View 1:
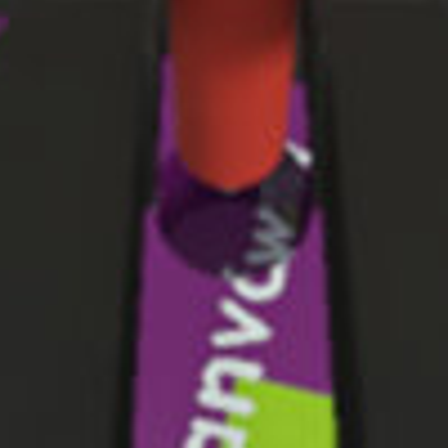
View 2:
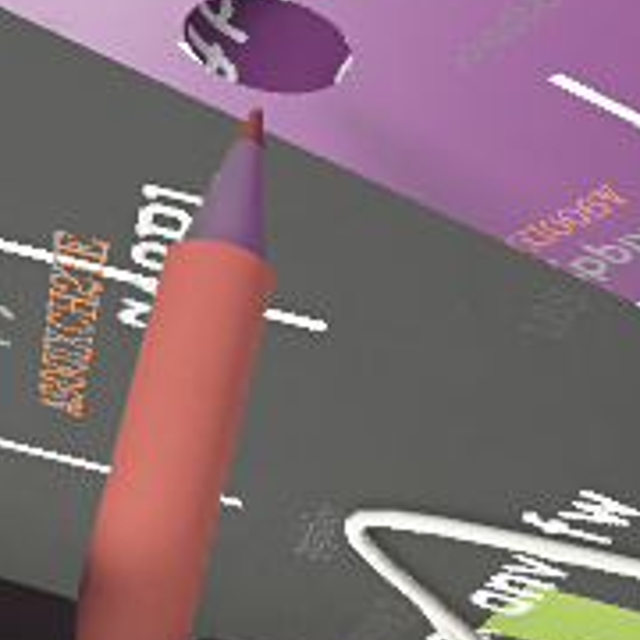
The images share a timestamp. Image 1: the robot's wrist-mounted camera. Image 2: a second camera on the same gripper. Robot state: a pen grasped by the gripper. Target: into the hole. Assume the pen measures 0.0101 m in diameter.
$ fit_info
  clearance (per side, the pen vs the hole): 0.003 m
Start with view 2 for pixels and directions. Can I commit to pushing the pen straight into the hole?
Yes. It's lined up and straight, so push it straight in.
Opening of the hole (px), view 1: [233, 201]
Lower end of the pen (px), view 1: [229, 188]
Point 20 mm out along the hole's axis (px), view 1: [235, 134]
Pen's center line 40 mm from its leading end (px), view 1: [232, 36]
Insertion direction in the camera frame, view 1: [0.00, 0.44, 0.90]
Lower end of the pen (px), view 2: [257, 110]
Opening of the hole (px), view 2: [267, 45]
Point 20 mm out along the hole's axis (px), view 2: [219, 235]
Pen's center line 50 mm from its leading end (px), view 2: [131, 621]
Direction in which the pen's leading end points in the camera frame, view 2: [0.24, -0.94, 0.26]
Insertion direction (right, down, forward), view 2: [0.24, -0.94, 0.25]
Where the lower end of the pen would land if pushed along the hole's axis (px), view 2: [275, 41]
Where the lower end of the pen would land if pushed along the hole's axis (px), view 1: [228, 211]
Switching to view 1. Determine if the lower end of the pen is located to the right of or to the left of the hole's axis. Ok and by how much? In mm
Left, 0.4 mm
